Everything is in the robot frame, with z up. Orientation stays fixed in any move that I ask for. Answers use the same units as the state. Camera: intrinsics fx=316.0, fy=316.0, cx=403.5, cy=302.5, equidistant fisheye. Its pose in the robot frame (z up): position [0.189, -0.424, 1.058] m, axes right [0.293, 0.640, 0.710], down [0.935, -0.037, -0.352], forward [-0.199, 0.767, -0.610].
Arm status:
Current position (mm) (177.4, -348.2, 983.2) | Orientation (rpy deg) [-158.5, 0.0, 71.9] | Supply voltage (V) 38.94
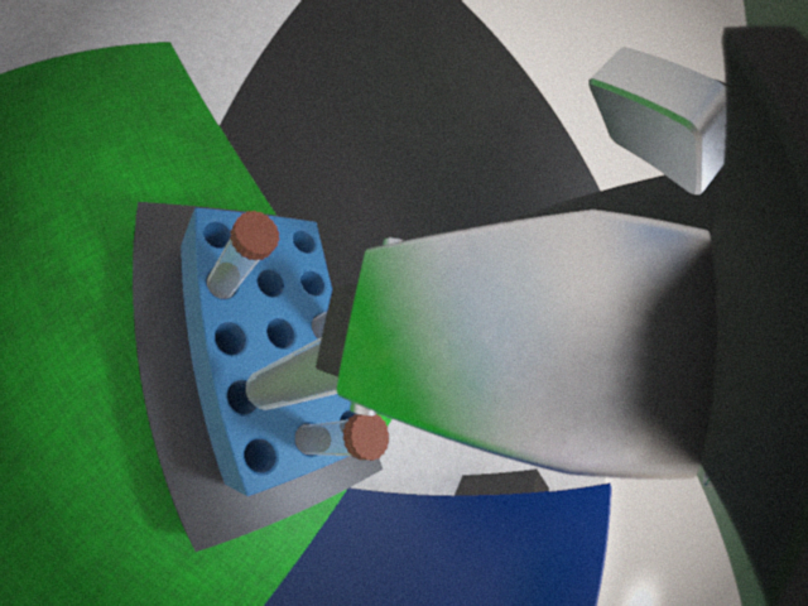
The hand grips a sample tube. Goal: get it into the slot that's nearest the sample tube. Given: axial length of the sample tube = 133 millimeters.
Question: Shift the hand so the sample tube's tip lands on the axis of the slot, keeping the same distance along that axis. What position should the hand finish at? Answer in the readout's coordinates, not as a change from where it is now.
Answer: (177.1, -348.6, 983.2)
